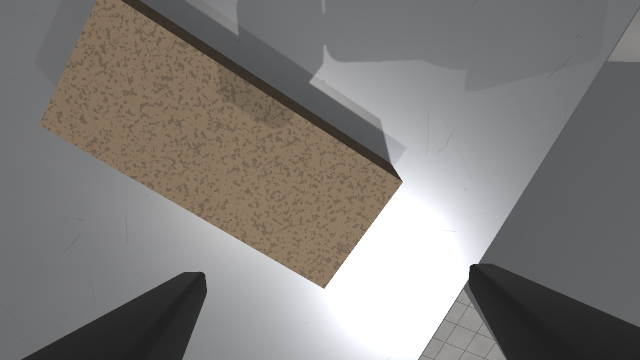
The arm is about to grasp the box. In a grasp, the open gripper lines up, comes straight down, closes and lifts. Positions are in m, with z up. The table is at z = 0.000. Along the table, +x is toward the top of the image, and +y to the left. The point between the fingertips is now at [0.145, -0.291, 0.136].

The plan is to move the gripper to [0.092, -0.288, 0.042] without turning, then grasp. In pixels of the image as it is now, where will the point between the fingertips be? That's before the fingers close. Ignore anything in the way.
[322, 276]

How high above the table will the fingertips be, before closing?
0.042 m

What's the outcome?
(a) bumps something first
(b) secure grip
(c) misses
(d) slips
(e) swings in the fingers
c

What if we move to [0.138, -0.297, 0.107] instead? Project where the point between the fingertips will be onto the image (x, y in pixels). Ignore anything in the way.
[350, 252]

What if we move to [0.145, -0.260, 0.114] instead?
[240, 244]

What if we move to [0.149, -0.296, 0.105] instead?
[346, 220]

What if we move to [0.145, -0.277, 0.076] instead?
[297, 205]

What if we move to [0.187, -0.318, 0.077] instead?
[401, 103]

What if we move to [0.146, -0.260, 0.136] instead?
[223, 273]

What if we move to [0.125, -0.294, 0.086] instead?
[337, 257]

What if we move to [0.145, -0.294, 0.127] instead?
[344, 264]
